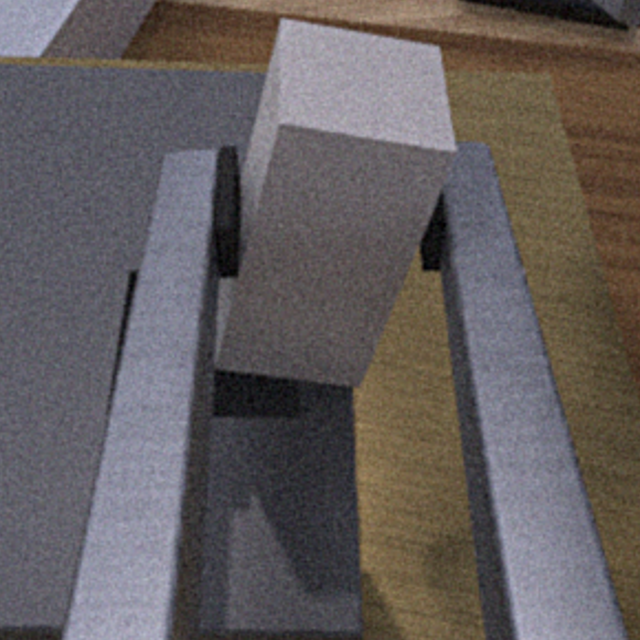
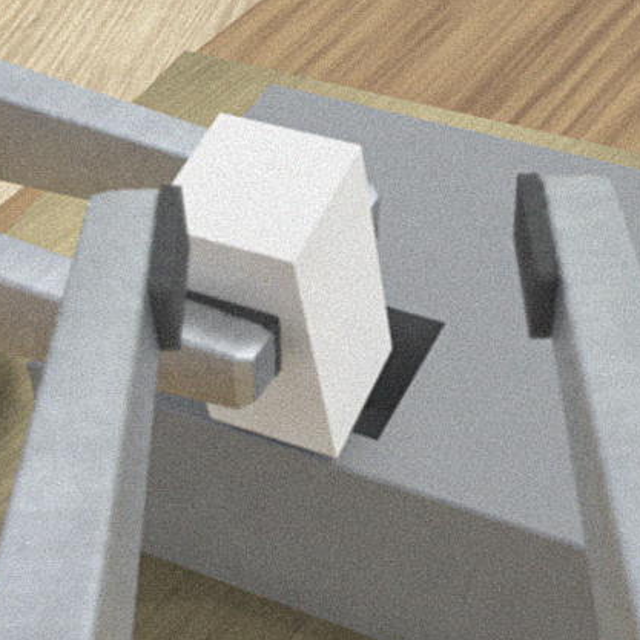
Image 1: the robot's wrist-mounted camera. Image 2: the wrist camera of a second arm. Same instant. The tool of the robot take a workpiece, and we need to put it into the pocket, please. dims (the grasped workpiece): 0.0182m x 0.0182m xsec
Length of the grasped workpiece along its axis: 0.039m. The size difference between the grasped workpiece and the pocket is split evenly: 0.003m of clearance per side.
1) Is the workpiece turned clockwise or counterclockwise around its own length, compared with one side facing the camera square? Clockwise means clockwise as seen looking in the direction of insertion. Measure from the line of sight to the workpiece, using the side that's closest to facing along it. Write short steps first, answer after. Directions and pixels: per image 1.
Across its lower end, its midline runs from (218, 311) to (357, 331)
Square to the camera, that would run from (220, 299) to (355, 343)
So it's rolled about 13° counterclockwise
Answer: counterclockwise
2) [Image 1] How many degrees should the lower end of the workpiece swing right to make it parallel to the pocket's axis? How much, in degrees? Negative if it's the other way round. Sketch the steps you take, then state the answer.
Lower end at (288, 321)
30 mm back along its center line: (344, 147)
If it were straight, that would be at (296, 141)
The difference has a component of 47.2 px right
At about 9.04 px/mm, that's 47.2 / 9.04 = 5.2 mm
Its top leans asin(5.2 / 30) = 10° that way, so its lower end points left
Answer: 10
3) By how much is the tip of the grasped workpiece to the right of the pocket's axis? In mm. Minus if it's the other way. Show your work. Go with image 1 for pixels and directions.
Lower end at (288, 321), pocket at (212, 340)
Gap along the axis ≈ 3.8 mm
Pushed straight in, it lands at (287, 340)
Its miss has a component of 74.8 px right
Scale that way ≈ 7.7 px/mm
Offset = 74.8 / 7.7 = 9.7 mm
Answer: 9.7
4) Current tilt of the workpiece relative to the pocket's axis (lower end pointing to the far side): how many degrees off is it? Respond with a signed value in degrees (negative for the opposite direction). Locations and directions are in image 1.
1
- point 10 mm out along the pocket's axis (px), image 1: (211, 287)
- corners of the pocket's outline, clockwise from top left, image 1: (129, 269), (305, 274), (305, 419), (106, 414)
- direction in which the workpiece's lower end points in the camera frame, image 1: [-0.22, 0.73, 0.65]
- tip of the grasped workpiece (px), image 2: (302, 382)
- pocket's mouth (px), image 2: (333, 355)
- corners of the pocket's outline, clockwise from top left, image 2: (293, 279), (446, 322), (377, 441), (215, 388)
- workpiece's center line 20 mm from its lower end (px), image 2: (280, 289)
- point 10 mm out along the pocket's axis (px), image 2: (330, 302)
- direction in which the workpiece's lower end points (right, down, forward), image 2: [0.12, 0.66, 0.74]
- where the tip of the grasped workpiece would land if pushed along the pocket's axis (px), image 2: (303, 402)
